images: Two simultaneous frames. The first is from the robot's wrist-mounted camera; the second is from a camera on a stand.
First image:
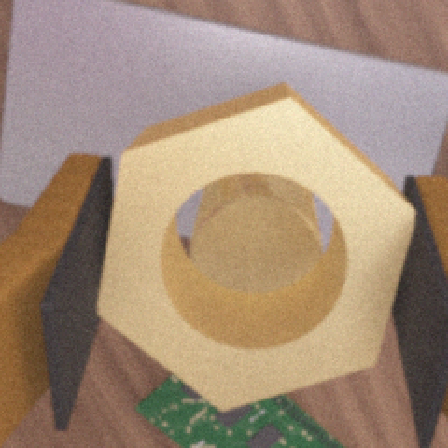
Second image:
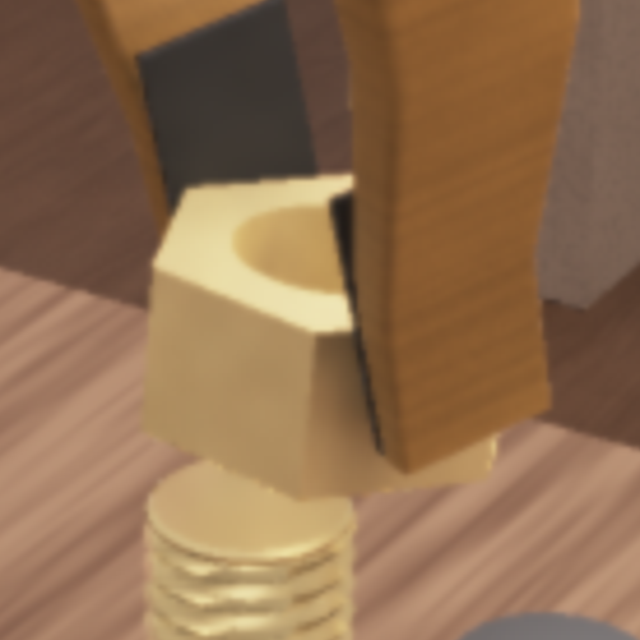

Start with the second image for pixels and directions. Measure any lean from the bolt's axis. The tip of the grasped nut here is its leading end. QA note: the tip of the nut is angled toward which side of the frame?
Left
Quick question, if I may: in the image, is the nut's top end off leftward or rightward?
It is off 4° rightward.
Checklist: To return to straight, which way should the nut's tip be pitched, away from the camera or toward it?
The tip should be pitched 2° away from the camera.
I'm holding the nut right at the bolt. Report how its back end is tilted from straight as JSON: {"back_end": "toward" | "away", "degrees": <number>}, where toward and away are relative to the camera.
{"back_end": "away", "degrees": 2}
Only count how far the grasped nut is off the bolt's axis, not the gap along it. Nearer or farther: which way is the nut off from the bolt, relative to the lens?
Farther
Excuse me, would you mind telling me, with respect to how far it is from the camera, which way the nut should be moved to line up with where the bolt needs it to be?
Nearer the camera
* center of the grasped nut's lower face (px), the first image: (254, 220)
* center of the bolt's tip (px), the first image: (256, 259)
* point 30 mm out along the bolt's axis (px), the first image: (254, 348)
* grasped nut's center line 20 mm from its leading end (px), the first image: (254, 262)
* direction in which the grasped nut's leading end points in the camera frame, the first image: [-0.02, -0.27, 0.96]
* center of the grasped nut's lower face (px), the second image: (326, 414)
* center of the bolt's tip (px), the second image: (249, 502)
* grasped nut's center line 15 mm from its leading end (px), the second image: (338, 293)
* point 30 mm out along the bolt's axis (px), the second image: (252, 263)
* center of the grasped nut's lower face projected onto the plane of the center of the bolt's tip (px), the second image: (325, 478)
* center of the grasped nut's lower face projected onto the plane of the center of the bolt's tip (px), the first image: (255, 203)
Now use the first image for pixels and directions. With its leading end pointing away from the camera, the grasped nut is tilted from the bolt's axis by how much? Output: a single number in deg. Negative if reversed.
+4
